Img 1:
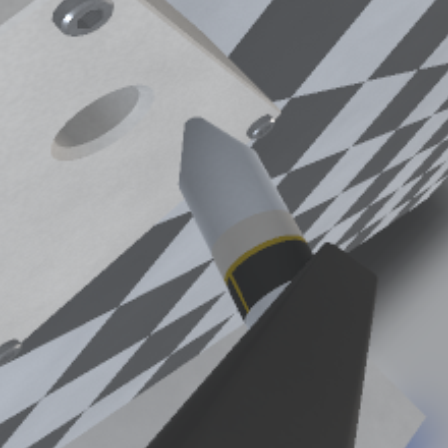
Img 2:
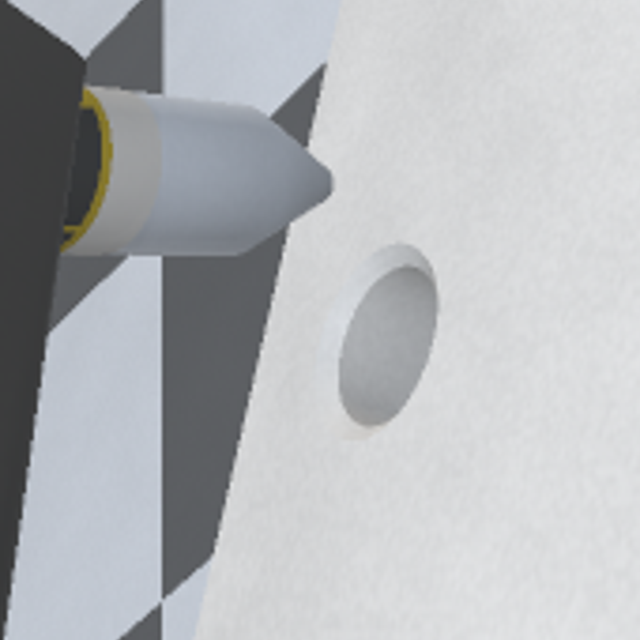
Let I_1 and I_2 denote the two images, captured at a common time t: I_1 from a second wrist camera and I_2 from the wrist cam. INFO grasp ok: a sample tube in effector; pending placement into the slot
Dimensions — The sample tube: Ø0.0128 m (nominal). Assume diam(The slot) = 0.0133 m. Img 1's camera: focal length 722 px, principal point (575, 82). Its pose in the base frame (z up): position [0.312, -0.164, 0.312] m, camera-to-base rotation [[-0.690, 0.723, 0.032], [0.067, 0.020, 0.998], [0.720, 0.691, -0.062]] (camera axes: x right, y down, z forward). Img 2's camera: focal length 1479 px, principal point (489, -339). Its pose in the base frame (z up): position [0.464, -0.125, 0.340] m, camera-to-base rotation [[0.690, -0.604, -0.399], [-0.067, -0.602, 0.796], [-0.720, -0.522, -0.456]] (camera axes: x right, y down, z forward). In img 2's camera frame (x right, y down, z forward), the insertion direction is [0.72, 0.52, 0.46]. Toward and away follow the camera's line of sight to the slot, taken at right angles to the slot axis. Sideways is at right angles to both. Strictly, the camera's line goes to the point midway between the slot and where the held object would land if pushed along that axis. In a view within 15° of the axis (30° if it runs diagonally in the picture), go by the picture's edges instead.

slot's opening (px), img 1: (105, 122)
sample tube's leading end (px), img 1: (194, 123)
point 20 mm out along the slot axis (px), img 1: (194, 213)
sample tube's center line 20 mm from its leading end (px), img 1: (239, 210)
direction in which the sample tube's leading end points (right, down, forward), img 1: [-0.59, -0.69, 0.42]
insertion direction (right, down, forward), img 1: [-0.72, -0.69, 0.06]
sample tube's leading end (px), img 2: (320, 184)
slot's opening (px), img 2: (374, 338)
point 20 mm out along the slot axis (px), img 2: (187, 261)
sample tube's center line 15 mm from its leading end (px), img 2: (204, 177)
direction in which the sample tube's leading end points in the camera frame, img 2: [0.59, 0.31, 0.74]
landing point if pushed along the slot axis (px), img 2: (352, 199)
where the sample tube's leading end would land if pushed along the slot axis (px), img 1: (178, 107)

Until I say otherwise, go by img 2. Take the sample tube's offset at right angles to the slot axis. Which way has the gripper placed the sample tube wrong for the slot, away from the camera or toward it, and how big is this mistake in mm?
Away from the camera, 12 mm.

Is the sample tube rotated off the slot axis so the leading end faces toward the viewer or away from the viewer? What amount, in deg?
17° away

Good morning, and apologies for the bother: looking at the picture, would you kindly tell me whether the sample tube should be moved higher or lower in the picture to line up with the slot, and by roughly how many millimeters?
Lower, by 10 mm

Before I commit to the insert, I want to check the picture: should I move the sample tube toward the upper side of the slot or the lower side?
Move it toward the lower side in the picture.

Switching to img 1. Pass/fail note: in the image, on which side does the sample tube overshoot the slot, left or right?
Right

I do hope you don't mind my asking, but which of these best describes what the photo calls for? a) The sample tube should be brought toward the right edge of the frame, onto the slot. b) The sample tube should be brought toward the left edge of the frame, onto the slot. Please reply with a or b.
b
